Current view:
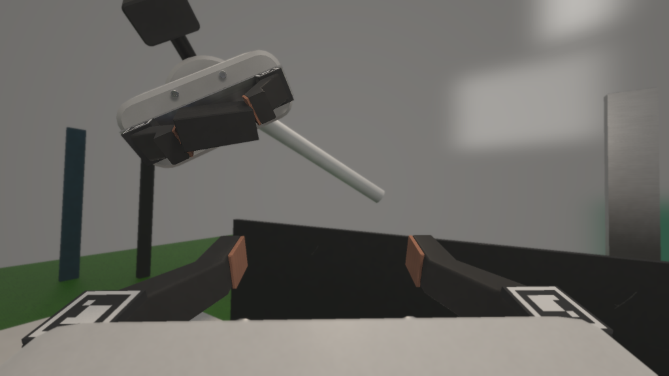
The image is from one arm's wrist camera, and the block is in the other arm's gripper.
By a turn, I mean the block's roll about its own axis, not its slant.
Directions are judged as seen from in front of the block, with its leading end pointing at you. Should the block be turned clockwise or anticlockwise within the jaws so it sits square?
anticlockwise

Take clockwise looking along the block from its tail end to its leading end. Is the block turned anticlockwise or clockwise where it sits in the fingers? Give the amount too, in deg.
16.3° anticlockwise

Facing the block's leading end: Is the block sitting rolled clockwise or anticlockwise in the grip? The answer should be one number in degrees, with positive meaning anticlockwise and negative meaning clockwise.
-16.3
